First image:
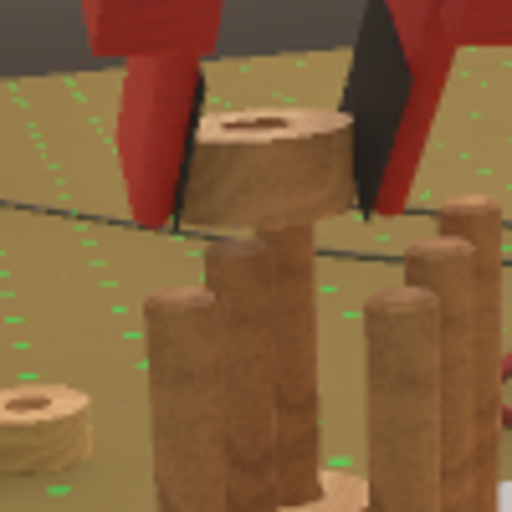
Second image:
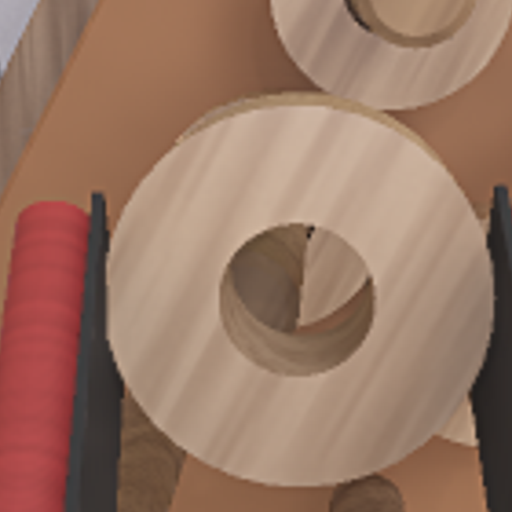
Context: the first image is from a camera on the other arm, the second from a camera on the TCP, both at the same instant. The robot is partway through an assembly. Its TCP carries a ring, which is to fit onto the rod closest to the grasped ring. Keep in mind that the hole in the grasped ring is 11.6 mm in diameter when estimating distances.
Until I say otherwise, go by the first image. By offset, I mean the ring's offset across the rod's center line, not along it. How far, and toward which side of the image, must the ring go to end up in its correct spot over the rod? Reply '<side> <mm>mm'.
left 4.0mm

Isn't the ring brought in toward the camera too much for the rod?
No

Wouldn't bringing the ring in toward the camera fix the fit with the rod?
Yes

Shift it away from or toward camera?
Toward
